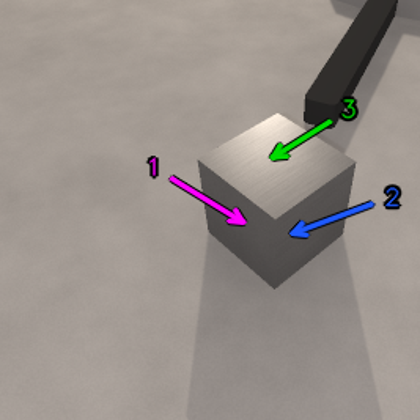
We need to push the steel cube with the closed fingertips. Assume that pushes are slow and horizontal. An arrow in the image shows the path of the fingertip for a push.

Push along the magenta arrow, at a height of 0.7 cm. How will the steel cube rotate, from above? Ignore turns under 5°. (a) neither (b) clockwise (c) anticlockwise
c
